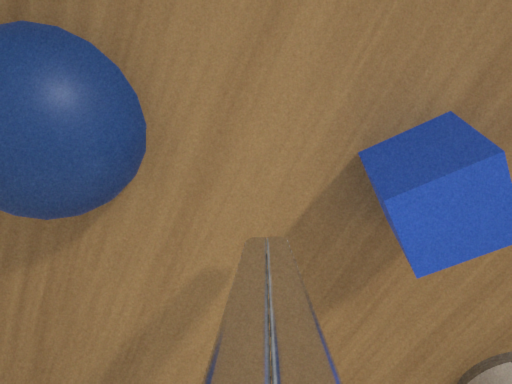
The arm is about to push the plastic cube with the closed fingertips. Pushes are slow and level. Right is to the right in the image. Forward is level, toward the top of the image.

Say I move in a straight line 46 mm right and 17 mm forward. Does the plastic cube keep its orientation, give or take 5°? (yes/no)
yes

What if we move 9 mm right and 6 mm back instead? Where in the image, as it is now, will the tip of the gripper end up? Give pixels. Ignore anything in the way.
(292, 253)
